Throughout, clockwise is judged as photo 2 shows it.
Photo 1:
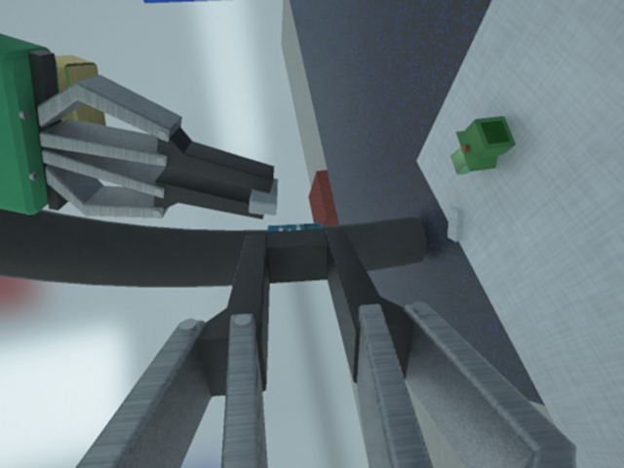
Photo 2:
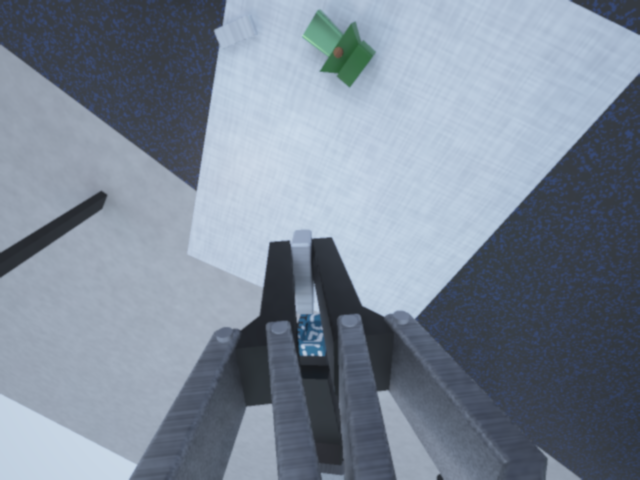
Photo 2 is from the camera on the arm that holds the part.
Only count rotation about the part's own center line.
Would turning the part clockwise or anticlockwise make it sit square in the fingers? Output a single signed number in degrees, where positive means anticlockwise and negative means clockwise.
8
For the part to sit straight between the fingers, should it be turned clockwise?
No
